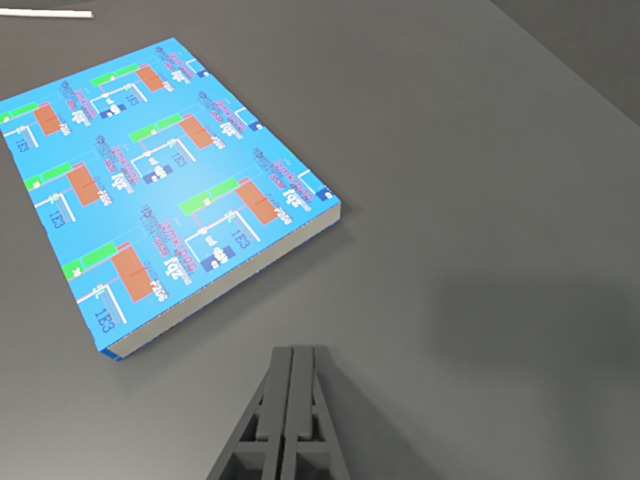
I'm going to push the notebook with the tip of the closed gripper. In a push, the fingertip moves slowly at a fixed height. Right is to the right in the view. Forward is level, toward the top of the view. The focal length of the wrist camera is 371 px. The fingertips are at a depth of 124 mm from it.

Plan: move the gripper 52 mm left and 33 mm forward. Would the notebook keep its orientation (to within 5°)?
No.
